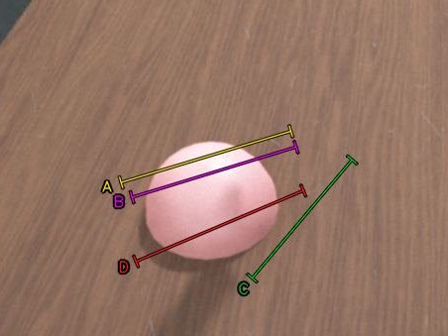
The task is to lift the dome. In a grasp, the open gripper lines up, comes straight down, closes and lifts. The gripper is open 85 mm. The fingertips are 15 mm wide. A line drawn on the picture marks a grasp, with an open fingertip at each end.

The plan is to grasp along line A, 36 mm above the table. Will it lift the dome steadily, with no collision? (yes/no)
no
